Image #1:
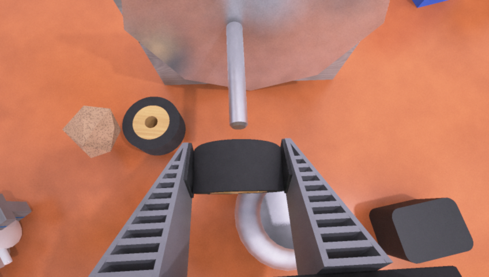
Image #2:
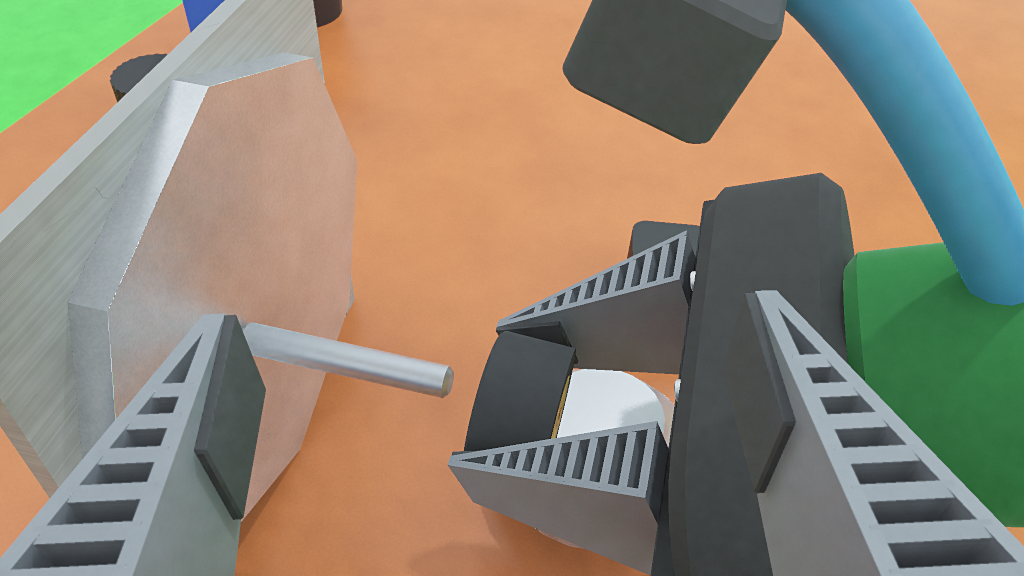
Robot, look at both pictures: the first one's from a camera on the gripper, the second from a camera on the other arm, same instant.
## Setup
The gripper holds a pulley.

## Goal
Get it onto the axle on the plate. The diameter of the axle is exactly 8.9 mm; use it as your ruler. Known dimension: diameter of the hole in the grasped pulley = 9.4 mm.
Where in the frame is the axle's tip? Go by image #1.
(238, 127)
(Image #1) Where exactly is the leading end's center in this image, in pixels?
(237, 149)
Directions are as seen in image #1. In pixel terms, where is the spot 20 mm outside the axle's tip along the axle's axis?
(240, 168)
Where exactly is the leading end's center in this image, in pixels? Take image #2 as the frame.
(484, 404)
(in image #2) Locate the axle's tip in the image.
(450, 382)
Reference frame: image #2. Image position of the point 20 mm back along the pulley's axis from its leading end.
(555, 423)
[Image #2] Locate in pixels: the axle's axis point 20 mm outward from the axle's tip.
(522, 399)
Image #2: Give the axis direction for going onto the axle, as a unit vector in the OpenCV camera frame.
[-0.97, -0.20, 0.13]
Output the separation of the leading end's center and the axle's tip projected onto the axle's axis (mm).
9.7 mm
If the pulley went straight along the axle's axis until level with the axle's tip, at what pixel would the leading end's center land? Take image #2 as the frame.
(450, 396)
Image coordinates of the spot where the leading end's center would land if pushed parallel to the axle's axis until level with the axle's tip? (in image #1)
(236, 130)
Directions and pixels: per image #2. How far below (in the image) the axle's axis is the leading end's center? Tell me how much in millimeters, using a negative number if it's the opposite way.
3.7
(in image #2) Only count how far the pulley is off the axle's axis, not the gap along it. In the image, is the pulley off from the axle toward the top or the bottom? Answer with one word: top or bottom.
bottom
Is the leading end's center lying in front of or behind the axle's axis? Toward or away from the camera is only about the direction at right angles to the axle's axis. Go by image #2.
behind
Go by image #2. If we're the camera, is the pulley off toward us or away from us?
away from us
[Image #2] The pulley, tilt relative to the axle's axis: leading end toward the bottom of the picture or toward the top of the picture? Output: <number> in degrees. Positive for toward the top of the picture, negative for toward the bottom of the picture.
2
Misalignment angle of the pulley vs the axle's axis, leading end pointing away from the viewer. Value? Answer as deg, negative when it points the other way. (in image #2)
-1
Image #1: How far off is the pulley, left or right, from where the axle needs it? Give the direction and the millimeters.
1.0 mm left
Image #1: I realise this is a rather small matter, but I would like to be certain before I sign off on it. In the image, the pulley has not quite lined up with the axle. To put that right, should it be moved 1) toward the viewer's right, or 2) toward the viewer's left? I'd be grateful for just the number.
1
